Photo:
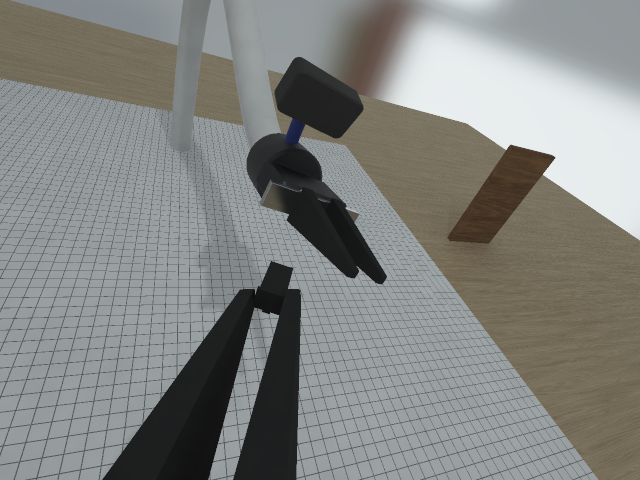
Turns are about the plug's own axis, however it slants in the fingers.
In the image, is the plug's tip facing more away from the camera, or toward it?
Away
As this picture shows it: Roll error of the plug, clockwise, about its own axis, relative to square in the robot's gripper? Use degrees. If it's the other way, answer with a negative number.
+20
